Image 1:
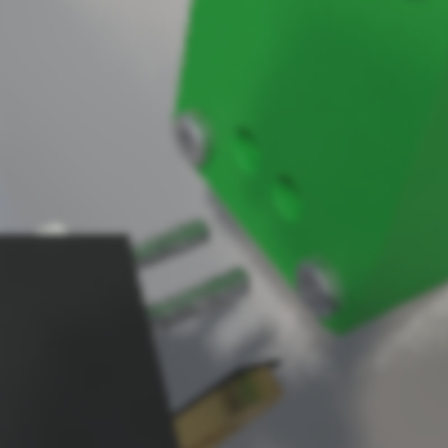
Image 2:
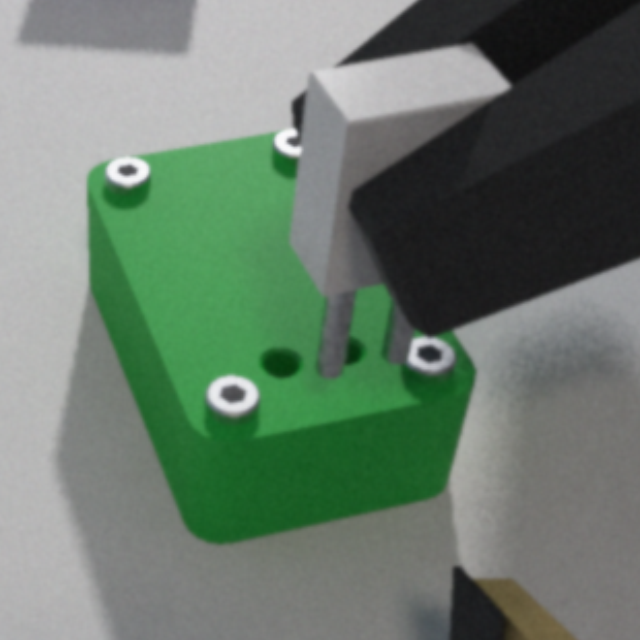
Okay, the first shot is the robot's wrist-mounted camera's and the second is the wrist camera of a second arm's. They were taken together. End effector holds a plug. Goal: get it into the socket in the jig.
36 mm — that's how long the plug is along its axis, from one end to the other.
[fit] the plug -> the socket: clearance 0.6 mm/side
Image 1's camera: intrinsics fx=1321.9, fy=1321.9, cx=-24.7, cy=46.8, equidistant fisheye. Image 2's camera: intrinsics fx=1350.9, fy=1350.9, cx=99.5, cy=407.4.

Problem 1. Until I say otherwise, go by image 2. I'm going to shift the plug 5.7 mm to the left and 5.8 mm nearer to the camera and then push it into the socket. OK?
No. That move goes the wrong way. Shift the plug 5.7 mm to the left and 5.8 mm further from the camera. Then guide it straight in.
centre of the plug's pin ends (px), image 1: (222, 254)
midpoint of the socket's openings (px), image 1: (266, 173)
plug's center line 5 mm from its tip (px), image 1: (184, 270)
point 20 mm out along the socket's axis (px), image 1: (103, 238)
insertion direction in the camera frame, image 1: [0.90, -0.29, 0.33]
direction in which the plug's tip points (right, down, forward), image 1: [0.90, -0.29, 0.33]
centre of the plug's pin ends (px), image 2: (362, 362)
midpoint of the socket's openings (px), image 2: (312, 356)
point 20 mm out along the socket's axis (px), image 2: (331, 223)
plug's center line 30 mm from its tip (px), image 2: (402, 139)
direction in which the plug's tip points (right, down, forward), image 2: [0.01, 0.69, 0.72]
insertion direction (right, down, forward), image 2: [0.01, 0.69, 0.72]
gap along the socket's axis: 5.8 mm
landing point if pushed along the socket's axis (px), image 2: (356, 397)
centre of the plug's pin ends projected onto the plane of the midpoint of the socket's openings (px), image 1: (266, 235)
